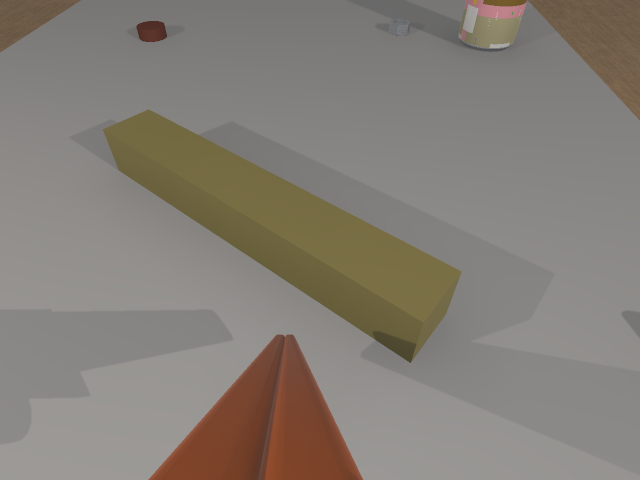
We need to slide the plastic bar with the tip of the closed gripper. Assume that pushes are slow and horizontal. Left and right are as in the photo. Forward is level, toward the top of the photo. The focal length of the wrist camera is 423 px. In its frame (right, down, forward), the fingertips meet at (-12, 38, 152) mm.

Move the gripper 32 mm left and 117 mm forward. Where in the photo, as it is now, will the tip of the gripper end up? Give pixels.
(240, 159)

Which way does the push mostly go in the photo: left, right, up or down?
up

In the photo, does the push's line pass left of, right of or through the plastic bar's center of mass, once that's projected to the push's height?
Through it

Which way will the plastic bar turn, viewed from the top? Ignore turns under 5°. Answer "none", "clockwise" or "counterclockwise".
none

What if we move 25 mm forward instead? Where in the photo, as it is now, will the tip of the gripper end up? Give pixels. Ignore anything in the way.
(288, 292)

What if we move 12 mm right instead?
(317, 346)

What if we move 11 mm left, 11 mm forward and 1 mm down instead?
(258, 321)
